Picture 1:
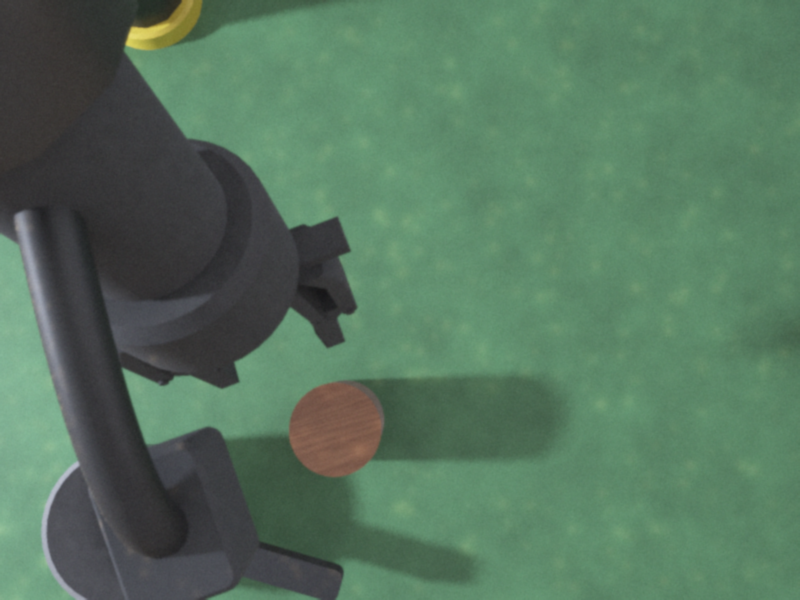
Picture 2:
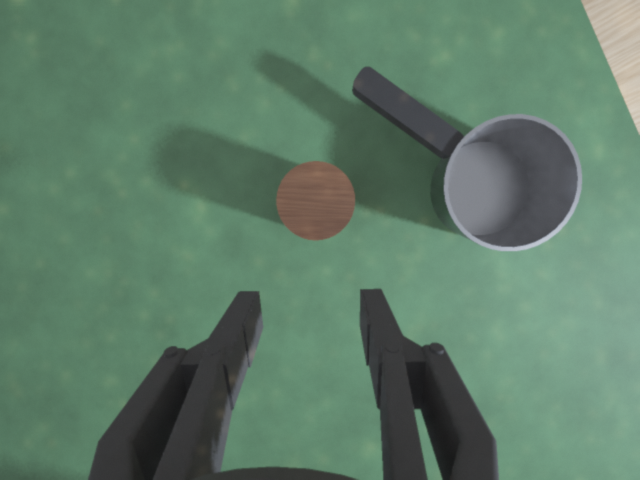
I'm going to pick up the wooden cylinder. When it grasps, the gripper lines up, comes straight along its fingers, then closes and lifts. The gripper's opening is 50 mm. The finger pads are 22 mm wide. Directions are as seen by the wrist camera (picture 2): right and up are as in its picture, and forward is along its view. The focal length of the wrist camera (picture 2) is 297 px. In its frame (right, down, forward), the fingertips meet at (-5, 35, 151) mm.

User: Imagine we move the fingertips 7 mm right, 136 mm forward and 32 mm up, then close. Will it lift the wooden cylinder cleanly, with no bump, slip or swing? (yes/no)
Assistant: no

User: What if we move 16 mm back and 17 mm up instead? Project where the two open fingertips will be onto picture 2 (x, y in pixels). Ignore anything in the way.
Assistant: (254, 281) and (364, 278)

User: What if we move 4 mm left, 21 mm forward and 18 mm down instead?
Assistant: (261, 331) and (347, 330)

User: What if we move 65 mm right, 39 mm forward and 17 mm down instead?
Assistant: (374, 321) and (452, 320)

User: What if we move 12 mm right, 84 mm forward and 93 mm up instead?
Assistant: (298, 167) and (361, 165)

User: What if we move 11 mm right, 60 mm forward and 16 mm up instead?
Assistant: (292, 266) and (363, 265)

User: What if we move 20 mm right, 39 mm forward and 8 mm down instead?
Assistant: (304, 307) and (382, 306)

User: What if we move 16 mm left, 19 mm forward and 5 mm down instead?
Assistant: (240, 309) and (327, 308)

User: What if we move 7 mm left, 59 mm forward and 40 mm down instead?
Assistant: (267, 346) and (338, 345)
